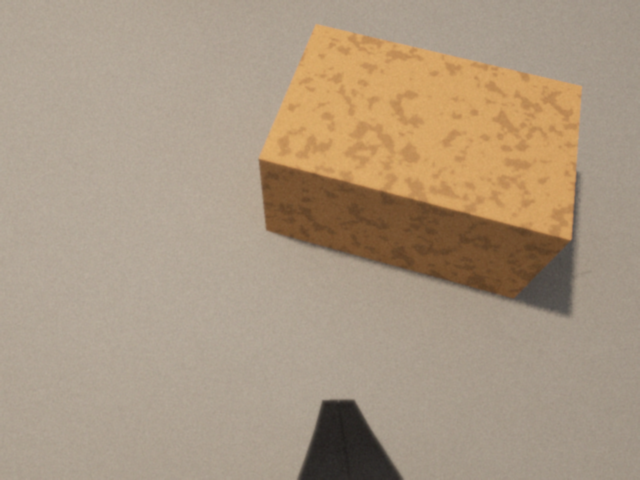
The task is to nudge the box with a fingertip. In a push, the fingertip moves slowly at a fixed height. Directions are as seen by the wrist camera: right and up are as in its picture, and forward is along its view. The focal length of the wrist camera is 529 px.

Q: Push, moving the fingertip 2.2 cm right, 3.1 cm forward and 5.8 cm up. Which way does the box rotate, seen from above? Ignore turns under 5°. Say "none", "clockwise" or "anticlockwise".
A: none

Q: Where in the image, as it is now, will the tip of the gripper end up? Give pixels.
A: [405, 194]
